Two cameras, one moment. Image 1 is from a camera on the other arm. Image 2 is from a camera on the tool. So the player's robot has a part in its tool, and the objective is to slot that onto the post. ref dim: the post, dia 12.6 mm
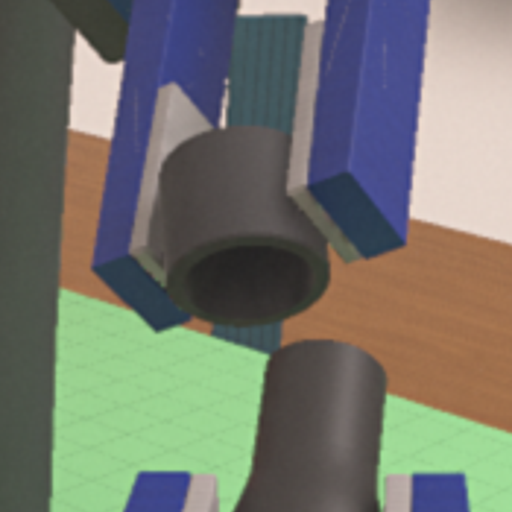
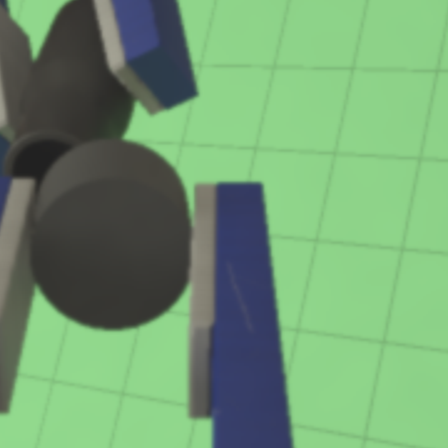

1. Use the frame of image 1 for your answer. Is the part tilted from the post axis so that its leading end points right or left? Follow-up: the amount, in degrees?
right, 12°
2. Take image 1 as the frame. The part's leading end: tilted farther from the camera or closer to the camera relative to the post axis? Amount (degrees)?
farther, 3°
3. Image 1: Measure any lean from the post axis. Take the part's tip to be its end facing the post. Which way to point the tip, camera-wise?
Toward the camera.
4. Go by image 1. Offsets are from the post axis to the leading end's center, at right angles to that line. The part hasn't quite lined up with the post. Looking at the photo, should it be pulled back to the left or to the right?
It should be pulled back to the right.
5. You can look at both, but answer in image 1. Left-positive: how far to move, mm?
-9.3 mm
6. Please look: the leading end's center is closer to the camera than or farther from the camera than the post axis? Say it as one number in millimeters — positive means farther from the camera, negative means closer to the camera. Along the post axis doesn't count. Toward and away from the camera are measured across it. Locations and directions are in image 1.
3.6
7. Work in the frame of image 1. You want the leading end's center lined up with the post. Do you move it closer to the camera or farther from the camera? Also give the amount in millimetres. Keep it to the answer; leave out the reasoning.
closer, 3.6 mm
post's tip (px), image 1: [326, 374]
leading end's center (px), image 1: [249, 283]
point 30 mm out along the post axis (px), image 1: [352, 153]
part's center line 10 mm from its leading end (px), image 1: [241, 207]
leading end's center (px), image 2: [113, 210]
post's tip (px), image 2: [52, 175]
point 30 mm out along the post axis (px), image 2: [4, 308]
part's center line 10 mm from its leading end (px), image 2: [112, 242]
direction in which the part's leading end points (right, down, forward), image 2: [-0.06, -0.36, 0.93]
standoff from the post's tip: 12.7 mm
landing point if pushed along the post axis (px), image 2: [126, 159]
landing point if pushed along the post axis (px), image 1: [234, 380]
